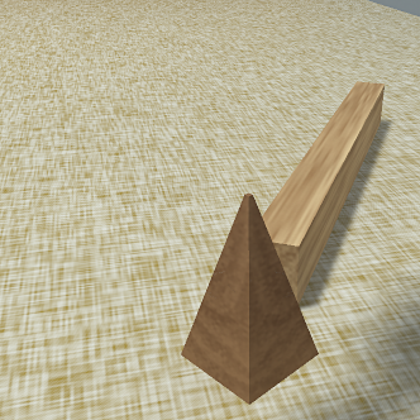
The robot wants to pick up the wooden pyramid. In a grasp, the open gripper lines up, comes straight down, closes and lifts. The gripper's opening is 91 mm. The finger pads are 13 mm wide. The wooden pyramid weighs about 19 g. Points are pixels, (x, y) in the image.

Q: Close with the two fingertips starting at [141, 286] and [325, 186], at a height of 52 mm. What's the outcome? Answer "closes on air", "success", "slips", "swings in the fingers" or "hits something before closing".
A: success
